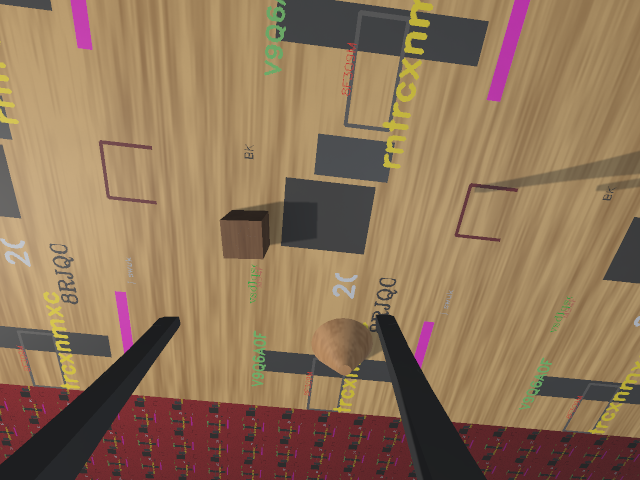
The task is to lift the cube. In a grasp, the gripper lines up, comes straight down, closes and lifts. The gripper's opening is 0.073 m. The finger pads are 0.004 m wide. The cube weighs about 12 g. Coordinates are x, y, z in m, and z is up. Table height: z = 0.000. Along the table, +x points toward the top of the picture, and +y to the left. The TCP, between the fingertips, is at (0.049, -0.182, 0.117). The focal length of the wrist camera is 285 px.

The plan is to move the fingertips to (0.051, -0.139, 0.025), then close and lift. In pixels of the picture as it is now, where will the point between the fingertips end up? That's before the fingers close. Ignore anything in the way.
(233, 234)

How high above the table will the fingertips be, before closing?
0.025 m

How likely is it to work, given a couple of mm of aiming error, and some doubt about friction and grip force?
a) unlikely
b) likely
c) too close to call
c

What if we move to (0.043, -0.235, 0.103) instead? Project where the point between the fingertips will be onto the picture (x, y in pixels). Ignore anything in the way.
(407, 310)
